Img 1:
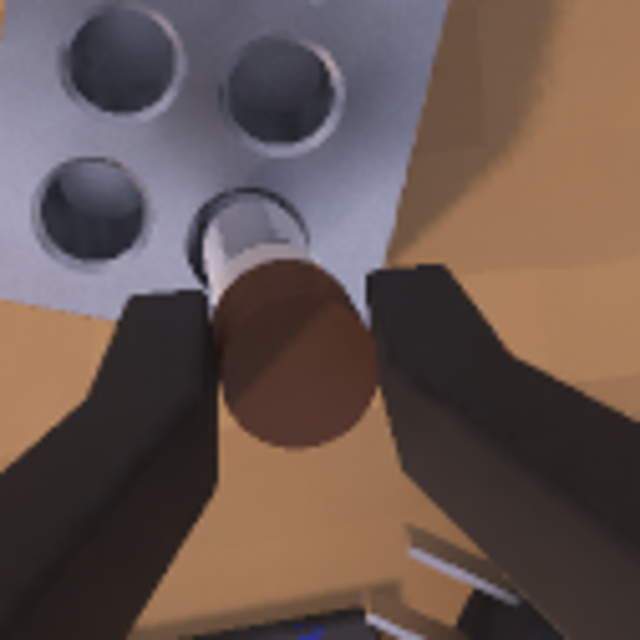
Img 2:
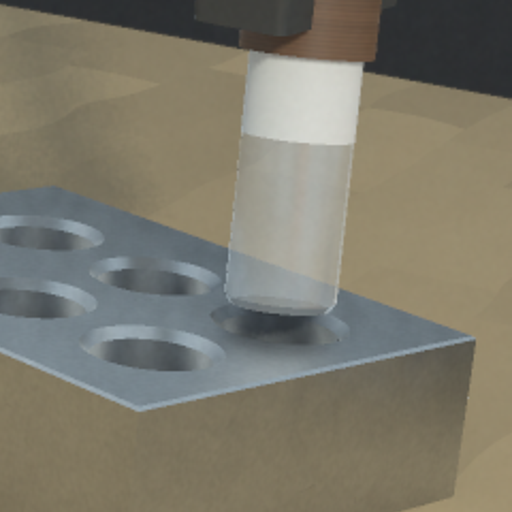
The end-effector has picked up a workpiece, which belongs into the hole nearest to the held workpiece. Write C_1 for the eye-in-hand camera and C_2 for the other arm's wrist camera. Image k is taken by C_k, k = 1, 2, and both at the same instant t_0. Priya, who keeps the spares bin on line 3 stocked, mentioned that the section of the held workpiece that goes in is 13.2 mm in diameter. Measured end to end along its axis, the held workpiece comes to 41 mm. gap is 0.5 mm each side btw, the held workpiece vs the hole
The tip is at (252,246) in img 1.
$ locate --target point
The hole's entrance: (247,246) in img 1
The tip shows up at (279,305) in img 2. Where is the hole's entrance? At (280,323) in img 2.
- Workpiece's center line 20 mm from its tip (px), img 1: (272,298)
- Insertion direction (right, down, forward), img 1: [0.01, -0.22, 0.98]
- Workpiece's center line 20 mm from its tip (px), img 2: (297,136)
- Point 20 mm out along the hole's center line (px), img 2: (300,157)
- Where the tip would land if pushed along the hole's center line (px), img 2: (277,320)
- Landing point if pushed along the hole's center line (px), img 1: (252,241)
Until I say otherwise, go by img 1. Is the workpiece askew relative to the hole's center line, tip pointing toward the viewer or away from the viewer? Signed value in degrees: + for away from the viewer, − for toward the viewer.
4
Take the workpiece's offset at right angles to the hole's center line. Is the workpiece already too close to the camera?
Yes
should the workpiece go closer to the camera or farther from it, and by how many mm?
farther from the camera, 0.7 mm
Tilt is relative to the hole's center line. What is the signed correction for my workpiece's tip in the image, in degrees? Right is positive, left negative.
5°
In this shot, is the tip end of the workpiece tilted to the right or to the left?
It's tilted to the left.
